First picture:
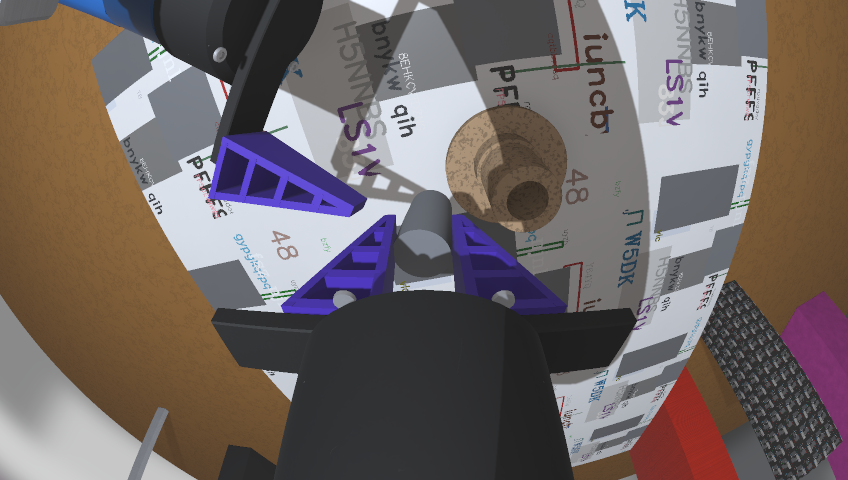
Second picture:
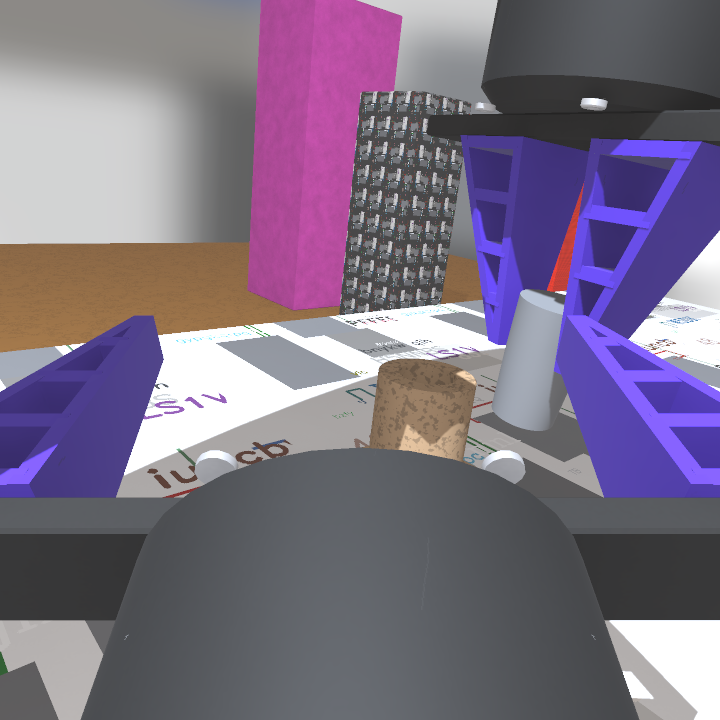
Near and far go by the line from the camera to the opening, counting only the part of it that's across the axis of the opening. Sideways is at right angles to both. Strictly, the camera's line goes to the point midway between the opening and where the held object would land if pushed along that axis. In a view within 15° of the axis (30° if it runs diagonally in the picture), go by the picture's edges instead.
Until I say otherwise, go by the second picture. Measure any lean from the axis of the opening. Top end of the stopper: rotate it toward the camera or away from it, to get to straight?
Away
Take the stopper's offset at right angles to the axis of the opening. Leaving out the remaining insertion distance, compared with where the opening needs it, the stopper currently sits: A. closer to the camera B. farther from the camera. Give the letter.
A
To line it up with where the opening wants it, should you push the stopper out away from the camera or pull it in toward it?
Push out
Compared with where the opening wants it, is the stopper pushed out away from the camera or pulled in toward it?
Pulled in
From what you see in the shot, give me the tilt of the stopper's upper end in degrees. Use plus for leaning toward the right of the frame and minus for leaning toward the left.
5.7°
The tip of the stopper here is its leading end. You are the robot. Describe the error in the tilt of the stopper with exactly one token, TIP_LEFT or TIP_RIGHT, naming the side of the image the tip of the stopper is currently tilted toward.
TIP_LEFT
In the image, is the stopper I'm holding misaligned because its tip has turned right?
No
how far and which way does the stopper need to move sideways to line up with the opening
31 mm left
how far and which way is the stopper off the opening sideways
31 mm right
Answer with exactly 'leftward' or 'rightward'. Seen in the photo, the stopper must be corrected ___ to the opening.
leftward
